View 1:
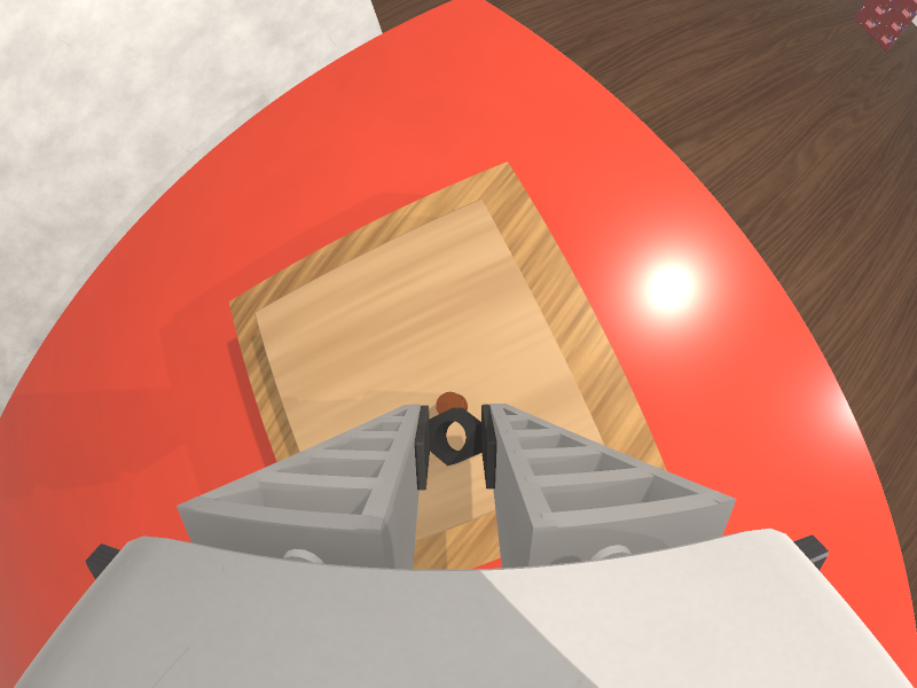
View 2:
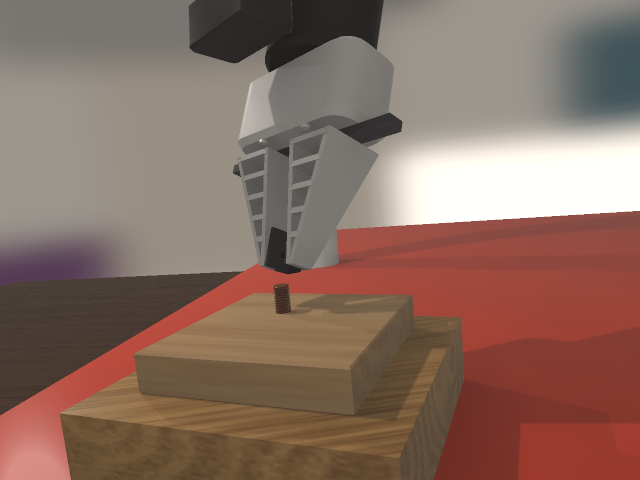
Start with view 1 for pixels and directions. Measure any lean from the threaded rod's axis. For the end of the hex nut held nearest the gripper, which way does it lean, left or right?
left
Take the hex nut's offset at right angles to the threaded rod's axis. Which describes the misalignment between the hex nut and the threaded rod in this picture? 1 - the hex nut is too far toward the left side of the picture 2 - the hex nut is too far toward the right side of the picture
2
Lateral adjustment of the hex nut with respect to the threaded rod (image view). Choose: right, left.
Left
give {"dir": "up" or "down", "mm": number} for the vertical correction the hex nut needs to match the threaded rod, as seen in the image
{"dir": "up", "mm": 8.1}
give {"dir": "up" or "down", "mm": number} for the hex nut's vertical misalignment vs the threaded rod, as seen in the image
{"dir": "down", "mm": 8.1}
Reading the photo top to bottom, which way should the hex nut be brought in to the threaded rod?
Toward the top
